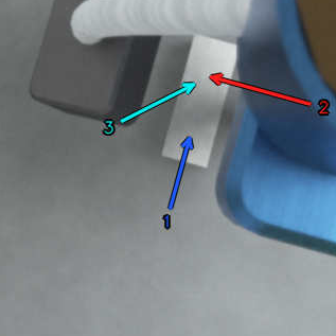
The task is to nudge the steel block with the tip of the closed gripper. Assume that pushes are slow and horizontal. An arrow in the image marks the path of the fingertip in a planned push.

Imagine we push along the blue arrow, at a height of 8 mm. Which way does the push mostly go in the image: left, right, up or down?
up

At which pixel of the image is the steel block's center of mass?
(199, 102)

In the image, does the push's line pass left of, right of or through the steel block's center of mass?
Through it

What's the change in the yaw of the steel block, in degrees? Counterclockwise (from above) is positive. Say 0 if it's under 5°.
0
